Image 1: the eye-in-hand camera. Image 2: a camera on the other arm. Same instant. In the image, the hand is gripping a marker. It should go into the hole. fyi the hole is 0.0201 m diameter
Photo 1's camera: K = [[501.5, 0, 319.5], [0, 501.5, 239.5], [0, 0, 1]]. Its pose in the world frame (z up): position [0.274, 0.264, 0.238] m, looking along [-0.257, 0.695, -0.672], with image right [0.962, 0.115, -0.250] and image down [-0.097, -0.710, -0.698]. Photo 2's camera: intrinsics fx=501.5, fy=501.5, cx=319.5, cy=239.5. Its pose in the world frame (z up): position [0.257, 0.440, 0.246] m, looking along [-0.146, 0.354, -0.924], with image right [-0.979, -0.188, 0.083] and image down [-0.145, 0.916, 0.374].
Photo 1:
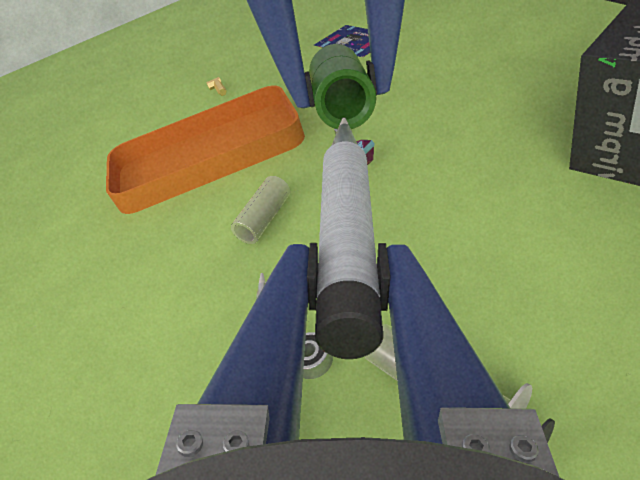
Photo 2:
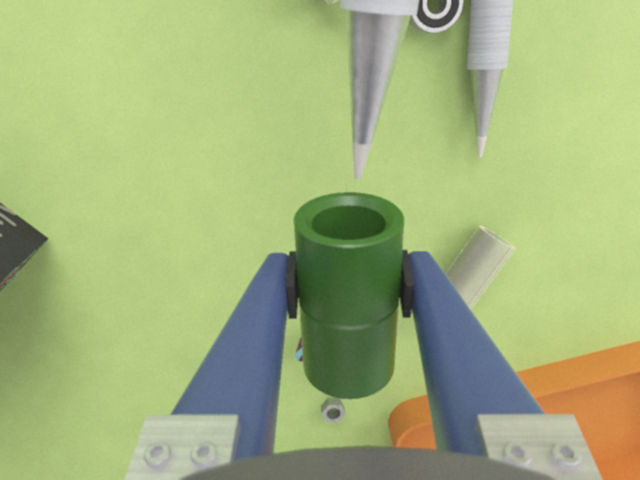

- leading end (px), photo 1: (344, 119)
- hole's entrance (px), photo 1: (345, 100)
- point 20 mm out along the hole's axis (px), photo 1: (350, 114)
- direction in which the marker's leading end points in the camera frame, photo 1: [0.03, -0.60, 0.80]
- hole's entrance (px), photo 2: (348, 216)
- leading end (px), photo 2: (357, 178)
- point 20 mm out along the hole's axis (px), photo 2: (348, 145)
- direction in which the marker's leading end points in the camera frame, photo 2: [-0.08, 0.87, 0.48]
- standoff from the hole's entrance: 8.2 mm
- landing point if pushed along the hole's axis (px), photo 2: (357, 205)
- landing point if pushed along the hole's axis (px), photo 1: (342, 113)
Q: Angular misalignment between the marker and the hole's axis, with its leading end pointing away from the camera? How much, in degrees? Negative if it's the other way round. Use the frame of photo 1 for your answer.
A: -2.0
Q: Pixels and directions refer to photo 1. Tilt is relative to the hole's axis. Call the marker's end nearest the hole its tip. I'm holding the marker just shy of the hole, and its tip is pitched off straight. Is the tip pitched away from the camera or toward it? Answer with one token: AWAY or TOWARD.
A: TOWARD
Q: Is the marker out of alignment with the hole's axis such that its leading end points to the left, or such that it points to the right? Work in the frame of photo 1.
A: right
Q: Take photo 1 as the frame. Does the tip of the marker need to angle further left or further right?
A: Further left
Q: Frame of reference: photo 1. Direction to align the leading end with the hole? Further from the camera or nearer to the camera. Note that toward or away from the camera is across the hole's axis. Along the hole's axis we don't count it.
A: nearer
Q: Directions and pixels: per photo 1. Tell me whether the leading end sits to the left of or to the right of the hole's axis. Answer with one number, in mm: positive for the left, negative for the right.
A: +3.6
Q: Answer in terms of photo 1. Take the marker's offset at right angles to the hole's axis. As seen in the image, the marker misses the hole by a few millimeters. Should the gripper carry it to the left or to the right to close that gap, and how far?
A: To the right, 3.6 mm
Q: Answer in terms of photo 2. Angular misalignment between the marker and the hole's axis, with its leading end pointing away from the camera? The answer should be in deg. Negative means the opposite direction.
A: -3.5
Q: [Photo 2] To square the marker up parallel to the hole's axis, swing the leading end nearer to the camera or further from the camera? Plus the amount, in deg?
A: further, 3.5°
